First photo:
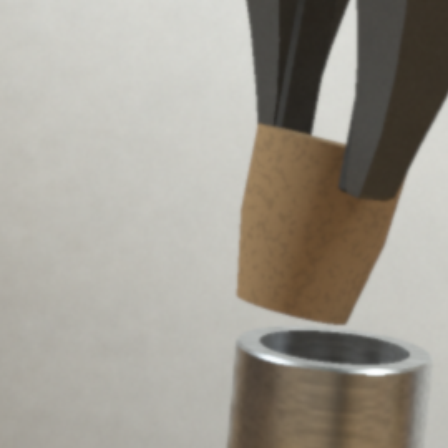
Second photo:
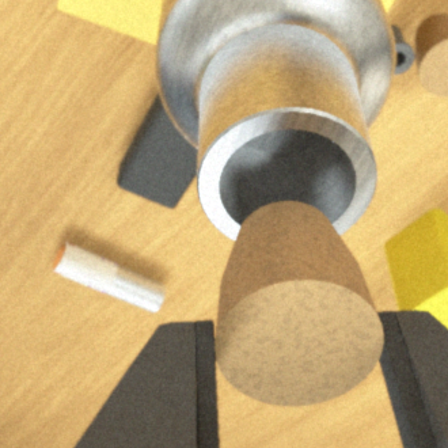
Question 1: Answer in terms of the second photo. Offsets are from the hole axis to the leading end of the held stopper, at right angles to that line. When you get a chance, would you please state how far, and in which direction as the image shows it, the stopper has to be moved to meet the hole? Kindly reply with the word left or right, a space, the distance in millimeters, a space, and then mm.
right 1.1 mm
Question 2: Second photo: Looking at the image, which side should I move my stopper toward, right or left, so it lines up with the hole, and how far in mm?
Right, 1.1 mm
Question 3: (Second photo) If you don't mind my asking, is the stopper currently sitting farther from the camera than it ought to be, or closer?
farther
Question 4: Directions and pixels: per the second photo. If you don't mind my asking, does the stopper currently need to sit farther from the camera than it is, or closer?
closer
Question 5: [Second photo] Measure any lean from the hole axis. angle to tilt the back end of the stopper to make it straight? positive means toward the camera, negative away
-10°
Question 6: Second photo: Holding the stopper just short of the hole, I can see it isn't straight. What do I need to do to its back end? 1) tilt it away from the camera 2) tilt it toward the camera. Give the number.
1
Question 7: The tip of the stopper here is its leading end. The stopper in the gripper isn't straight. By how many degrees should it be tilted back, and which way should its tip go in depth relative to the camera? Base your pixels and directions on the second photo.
10°, tip toward the camera
